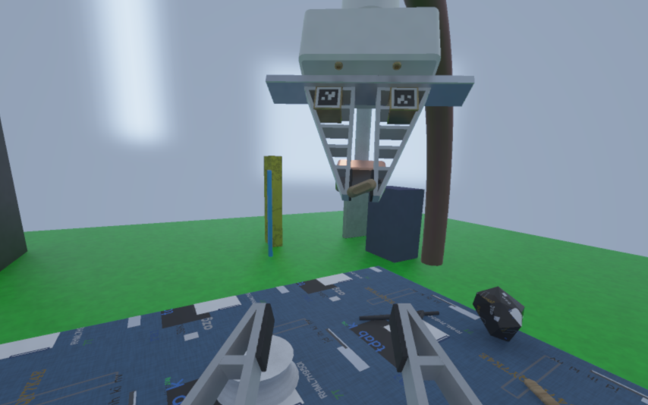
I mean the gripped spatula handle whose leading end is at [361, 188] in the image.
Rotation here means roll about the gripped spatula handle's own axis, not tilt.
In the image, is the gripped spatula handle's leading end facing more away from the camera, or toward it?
toward
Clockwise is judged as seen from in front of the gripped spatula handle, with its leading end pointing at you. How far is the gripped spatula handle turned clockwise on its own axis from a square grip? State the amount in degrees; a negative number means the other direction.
-24
